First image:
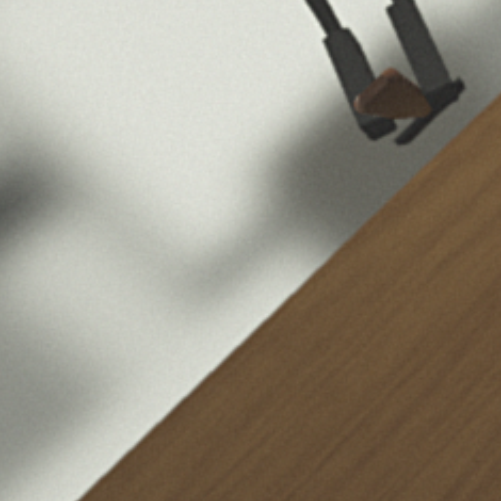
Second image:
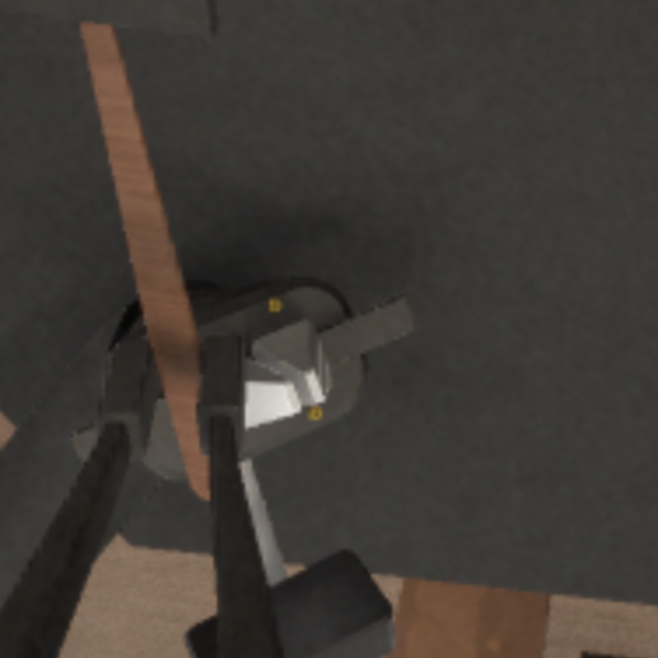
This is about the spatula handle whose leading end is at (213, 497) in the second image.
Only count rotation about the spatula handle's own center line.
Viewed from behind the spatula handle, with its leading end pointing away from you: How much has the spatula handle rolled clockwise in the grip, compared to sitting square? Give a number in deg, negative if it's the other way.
18
